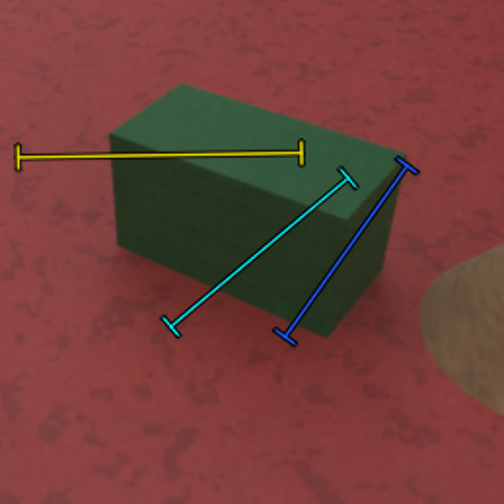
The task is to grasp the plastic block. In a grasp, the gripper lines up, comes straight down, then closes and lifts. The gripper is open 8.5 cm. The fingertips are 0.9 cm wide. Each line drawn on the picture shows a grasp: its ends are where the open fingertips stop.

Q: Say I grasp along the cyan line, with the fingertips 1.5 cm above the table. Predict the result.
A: It's held firmly, and lifts cleanly.
